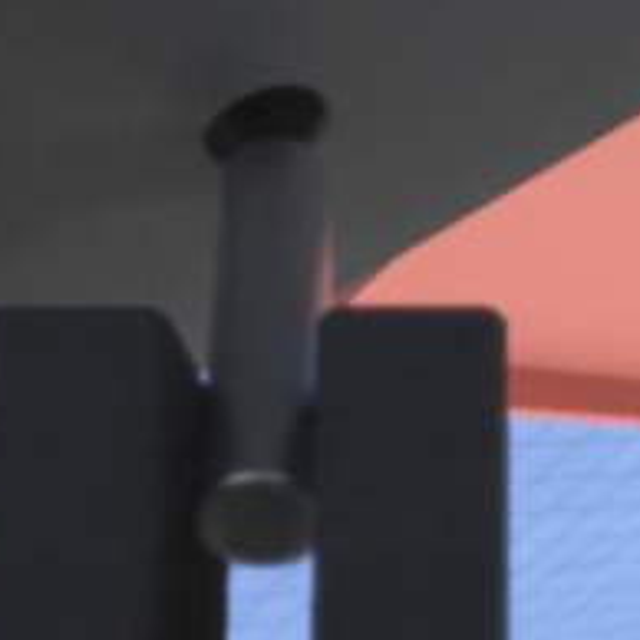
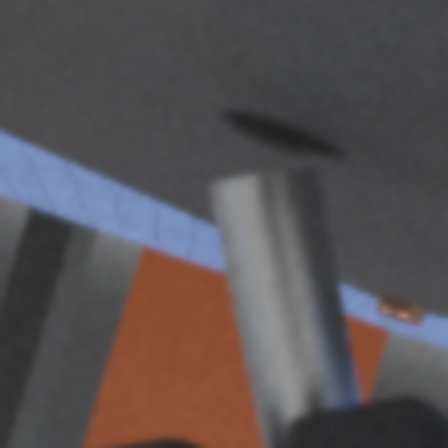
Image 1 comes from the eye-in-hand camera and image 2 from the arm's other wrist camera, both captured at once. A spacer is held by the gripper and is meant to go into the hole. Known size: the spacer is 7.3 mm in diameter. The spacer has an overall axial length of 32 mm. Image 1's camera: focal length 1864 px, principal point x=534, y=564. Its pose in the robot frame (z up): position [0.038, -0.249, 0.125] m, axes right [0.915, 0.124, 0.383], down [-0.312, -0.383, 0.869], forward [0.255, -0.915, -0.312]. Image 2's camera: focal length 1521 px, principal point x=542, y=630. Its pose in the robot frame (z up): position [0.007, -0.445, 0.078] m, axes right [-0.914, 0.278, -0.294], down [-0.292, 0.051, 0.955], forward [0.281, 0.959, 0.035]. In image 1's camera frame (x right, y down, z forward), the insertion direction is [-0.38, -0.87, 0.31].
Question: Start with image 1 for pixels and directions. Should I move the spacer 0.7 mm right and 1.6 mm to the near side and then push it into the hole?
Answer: Not yet. Swing the spacer's tail end 14.4° right and 26.5° to the far side, pivoting on its tip. Then make that move, and guide it straight in.
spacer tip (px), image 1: x=277, y=185
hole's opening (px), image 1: x=266, y=130
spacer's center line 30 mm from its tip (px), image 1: x=263, y=500
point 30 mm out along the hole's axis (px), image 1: x=433, y=523
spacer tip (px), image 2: x=262, y=175
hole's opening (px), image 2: x=283, y=138
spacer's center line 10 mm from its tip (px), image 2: x=293, y=326
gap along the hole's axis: 3.1 mm
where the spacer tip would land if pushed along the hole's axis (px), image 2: x=276, y=130
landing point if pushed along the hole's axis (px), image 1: x=262, y=147
